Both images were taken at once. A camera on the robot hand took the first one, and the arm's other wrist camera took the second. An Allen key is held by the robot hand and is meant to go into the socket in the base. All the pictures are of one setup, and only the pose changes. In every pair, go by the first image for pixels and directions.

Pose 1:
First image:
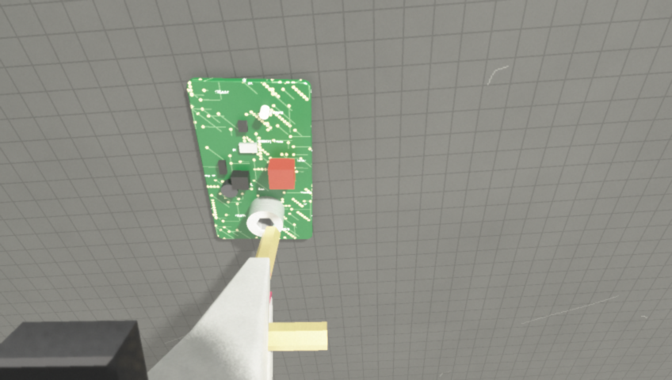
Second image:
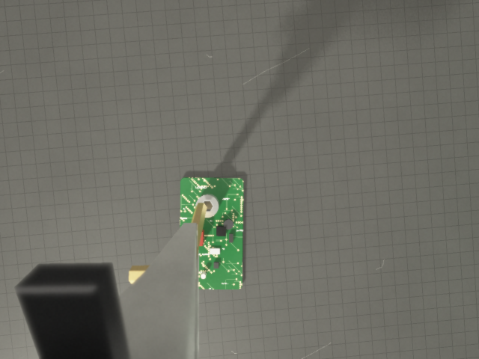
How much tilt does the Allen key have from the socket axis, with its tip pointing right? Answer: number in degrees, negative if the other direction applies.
3

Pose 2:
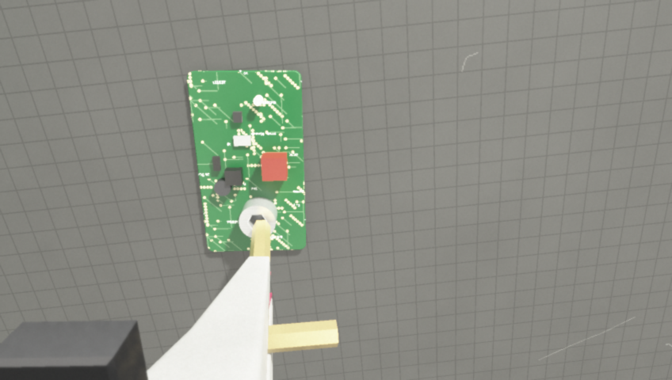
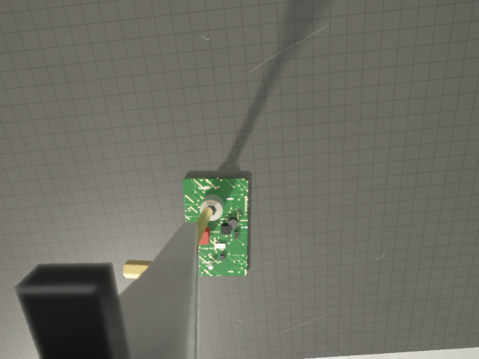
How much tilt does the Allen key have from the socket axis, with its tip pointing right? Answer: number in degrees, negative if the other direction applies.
-5
